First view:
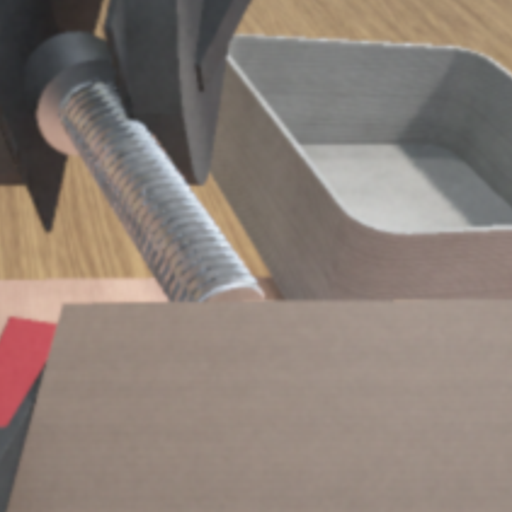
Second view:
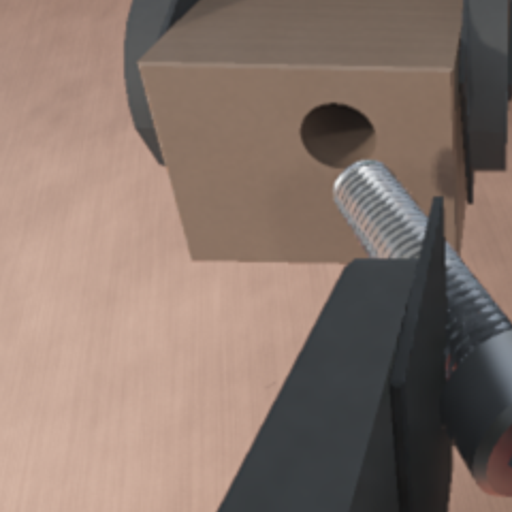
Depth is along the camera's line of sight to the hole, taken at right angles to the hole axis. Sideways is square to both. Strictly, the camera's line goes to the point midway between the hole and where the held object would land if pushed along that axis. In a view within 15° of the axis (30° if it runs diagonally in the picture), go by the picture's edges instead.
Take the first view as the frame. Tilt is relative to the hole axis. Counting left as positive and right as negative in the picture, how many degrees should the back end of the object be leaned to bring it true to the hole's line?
-29.5°

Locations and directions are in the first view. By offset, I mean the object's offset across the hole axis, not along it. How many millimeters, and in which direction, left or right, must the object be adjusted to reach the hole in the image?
3.3 mm, right

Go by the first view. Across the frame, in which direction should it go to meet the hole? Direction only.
right

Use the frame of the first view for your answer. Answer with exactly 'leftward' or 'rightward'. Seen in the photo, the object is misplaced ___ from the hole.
leftward

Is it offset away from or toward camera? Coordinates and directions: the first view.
Away

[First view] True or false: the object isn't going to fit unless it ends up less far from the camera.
True

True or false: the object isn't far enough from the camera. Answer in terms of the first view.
False
